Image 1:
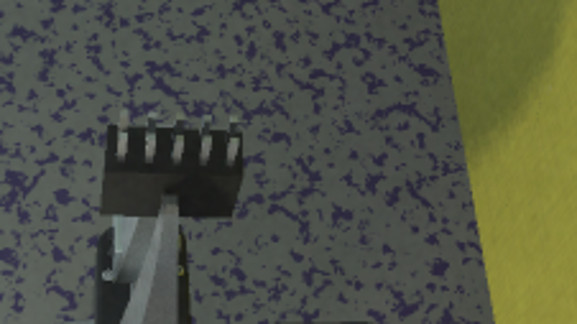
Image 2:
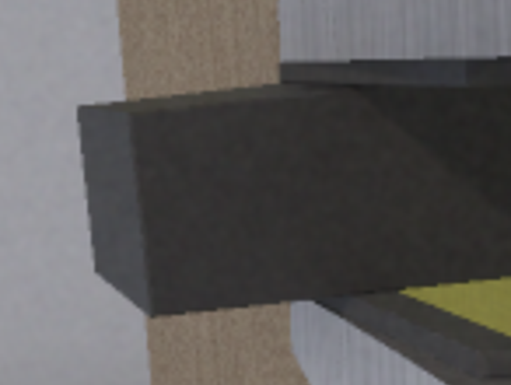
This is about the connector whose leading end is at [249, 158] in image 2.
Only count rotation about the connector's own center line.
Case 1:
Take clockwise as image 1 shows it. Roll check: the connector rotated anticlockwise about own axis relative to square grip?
No
